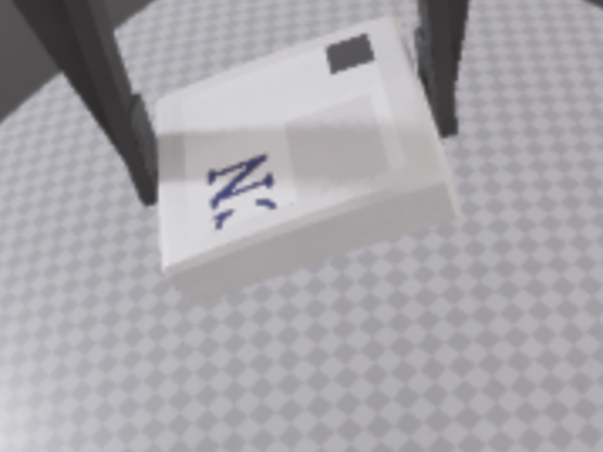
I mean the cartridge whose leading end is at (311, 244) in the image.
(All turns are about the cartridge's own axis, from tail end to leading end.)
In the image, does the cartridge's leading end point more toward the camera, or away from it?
Toward

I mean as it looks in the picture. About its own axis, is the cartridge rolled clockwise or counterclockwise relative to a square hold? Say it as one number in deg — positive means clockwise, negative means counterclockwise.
-9
